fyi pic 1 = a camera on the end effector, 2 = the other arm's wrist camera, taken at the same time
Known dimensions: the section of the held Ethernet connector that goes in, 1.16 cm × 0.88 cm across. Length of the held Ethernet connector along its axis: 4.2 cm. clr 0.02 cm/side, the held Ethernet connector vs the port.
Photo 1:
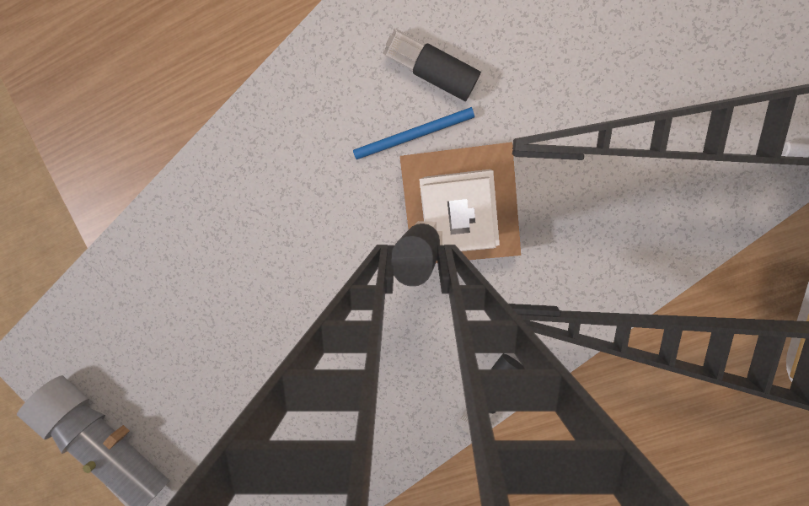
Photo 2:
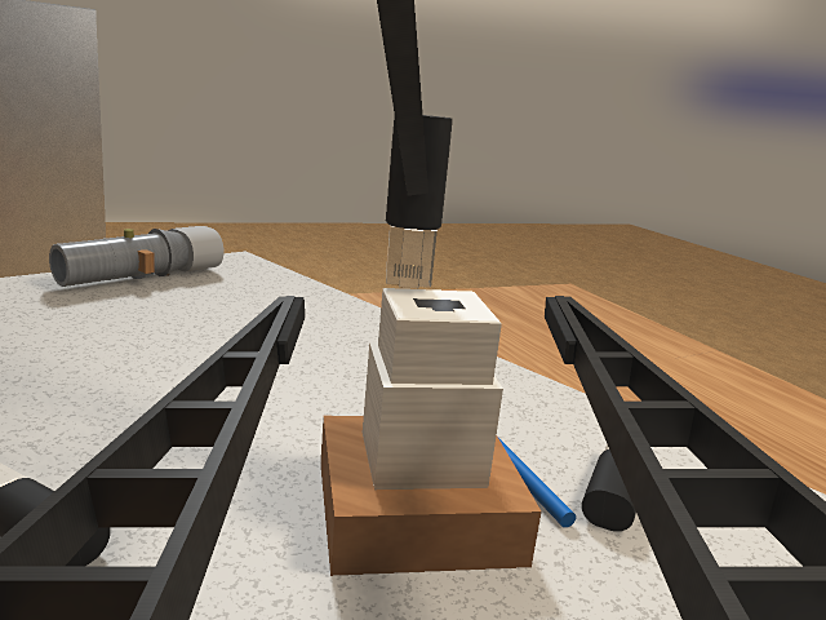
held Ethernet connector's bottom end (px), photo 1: (427, 237)
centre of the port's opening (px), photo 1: (458, 217)
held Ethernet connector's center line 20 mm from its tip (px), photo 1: (420, 247)
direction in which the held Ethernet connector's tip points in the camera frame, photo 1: [0.14, -0.19, 0.97]
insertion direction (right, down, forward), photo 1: [0.12, -0.19, 0.97]
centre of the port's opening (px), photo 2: (439, 303)
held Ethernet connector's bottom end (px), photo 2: (407, 282)
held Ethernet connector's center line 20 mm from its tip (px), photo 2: (415, 205)
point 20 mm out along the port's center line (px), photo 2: (448, 223)
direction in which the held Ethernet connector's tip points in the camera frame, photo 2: [-0.09, 0.95, 0.29]
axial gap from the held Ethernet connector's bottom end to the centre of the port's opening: 2 mm
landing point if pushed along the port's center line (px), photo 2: (407, 288)
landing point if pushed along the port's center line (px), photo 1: (427, 236)

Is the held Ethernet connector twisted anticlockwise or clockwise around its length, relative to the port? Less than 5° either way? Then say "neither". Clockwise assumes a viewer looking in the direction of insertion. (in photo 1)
clockwise

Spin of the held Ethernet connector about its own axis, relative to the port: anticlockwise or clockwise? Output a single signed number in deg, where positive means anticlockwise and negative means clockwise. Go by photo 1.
-8

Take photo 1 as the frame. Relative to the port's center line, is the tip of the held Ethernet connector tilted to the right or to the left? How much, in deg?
1° right

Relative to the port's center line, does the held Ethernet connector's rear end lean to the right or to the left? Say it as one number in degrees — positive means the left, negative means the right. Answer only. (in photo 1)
+1

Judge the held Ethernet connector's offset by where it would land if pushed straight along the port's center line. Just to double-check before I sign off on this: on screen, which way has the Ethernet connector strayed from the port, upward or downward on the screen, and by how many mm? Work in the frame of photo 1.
Downward, 7 mm

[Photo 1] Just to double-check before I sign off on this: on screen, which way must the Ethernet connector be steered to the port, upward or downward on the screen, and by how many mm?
Upward, 7 mm

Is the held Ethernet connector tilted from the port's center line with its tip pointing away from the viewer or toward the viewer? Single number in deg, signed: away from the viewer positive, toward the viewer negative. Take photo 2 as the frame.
-1

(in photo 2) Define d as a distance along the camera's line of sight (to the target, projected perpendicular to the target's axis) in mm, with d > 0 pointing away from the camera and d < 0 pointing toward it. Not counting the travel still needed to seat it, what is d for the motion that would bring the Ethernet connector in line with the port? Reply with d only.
-10

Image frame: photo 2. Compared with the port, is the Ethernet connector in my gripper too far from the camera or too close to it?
It's too far from the camera.

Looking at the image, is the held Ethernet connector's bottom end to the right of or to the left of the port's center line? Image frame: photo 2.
left

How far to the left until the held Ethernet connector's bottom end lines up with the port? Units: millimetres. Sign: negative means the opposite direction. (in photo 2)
-8
